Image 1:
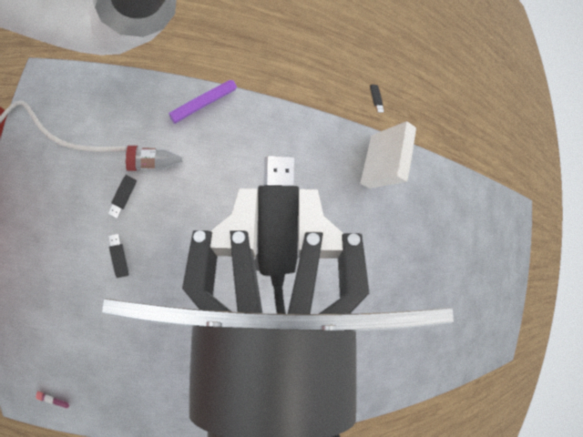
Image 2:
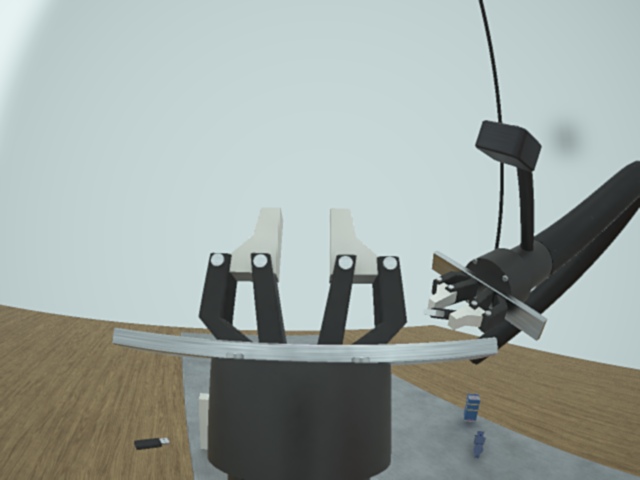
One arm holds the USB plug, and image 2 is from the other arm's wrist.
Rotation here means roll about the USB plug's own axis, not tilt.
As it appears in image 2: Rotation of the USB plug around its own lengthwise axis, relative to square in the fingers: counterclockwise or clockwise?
counterclockwise
